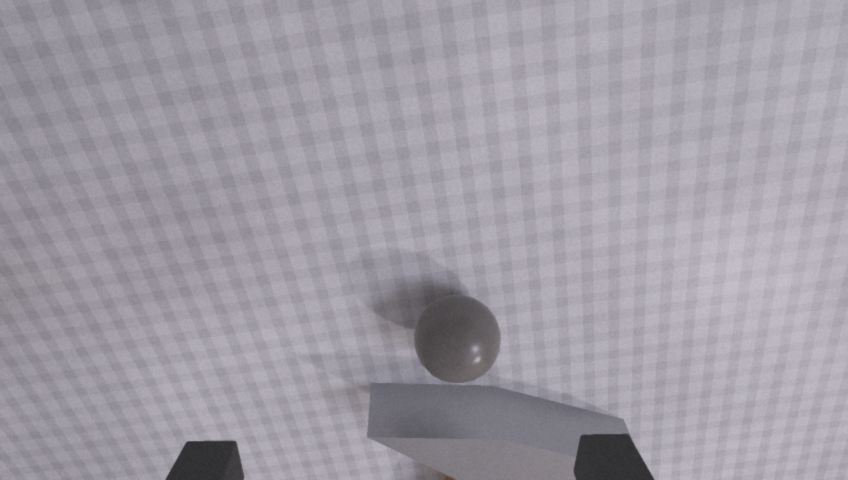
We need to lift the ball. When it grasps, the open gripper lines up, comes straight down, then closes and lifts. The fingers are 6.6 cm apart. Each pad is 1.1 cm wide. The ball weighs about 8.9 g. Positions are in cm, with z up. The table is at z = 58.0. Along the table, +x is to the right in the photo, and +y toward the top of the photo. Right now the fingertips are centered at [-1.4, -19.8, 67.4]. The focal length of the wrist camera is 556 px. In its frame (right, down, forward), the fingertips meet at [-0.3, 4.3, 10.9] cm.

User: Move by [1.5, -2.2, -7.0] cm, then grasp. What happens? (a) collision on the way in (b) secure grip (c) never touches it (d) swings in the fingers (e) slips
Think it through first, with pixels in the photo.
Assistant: Open fingertips: [353, 327] and [555, 325]
Their height above the table: 2.4 cm
Way in: clear.
The fingers overlap it by 0.5 cm from their tips.
They meet a corner or a slope.
That's too steep for friction to hold.
Answer: e
